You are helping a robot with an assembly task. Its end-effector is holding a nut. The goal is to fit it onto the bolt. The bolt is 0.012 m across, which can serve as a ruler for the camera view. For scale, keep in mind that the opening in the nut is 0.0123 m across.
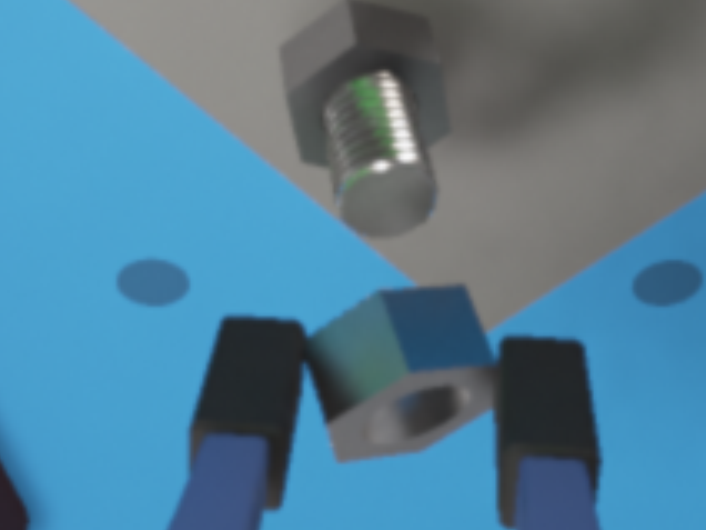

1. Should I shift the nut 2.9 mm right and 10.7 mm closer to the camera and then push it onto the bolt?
Not yet. Swing the nut's back end 9° left and 17° closer to the camera, pivoting on its leading end. Then make that move, and push it straight on.
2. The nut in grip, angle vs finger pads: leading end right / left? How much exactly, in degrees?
Left, 22°
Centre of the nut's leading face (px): [386, 332]
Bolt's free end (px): [387, 203]
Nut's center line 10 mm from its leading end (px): [415, 413]
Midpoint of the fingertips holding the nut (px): [400, 364]
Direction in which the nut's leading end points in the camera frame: [-0.32, -0.73, 0.61]
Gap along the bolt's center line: 9.2 mm
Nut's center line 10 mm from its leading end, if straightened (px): [398, 403]
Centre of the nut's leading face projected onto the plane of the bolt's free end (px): [375, 273]
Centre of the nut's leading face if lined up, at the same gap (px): [399, 261]
